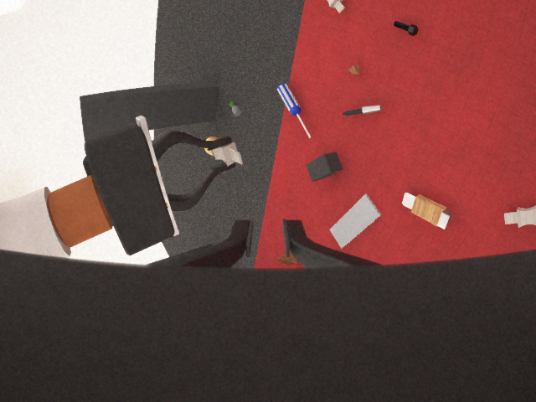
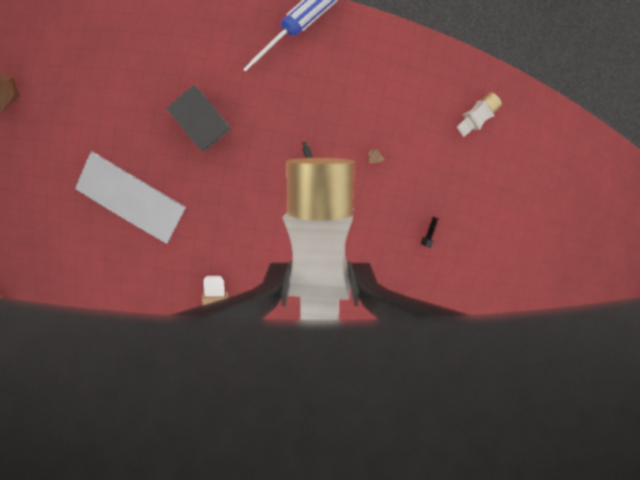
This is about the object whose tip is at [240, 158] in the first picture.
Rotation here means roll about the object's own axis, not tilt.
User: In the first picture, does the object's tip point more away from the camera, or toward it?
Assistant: toward
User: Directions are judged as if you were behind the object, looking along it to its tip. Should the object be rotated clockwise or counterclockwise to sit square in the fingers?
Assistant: counterclockwise
